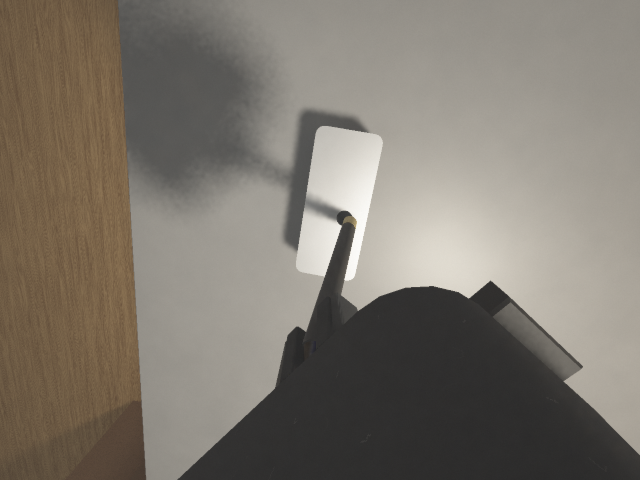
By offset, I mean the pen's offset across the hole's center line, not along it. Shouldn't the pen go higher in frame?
Yes
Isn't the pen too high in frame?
No
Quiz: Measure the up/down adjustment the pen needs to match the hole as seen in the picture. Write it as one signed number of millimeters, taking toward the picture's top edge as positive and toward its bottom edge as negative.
+1.9 mm
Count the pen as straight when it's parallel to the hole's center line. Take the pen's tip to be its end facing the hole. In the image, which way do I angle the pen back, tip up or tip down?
Tip down
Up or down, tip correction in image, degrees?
Down 10°
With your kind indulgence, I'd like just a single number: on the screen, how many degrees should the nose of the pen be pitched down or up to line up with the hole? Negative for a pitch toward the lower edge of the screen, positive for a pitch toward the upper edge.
-10°
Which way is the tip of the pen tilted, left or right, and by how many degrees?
Right, 7 degrees
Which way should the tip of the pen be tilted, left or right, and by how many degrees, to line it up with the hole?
Left, 7 degrees
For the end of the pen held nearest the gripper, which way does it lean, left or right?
left
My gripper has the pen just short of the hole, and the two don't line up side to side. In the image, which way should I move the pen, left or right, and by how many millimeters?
Left, 4.0 mm
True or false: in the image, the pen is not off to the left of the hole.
True
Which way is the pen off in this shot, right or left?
It's off to the right.
